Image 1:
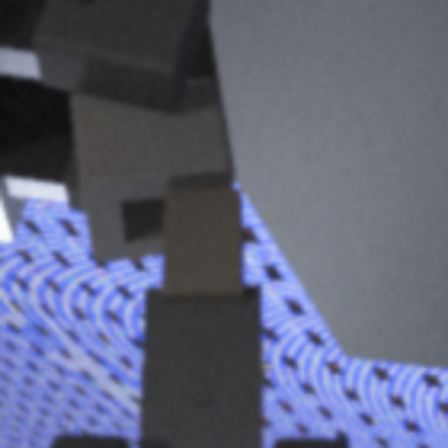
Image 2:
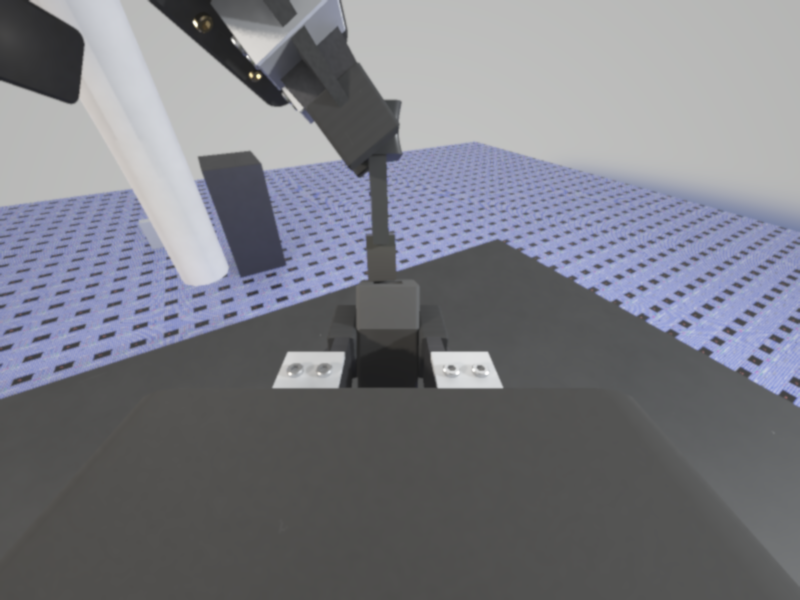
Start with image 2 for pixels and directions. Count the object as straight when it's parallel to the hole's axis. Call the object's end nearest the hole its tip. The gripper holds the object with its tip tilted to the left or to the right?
The tip is tilted to the right.
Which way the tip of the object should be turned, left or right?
It should be turned to the left.
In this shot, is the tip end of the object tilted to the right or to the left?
It's tilted to the right.
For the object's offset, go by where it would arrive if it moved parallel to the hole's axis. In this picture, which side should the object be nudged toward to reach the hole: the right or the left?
It should be nudged toward the right.
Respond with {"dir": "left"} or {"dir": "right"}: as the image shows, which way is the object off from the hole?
{"dir": "left"}
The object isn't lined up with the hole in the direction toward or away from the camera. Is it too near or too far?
Too far
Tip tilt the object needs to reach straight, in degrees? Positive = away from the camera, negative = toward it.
-8°
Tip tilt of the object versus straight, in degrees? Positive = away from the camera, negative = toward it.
+8°
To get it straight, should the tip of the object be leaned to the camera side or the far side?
Lean it 8° to the camera side.
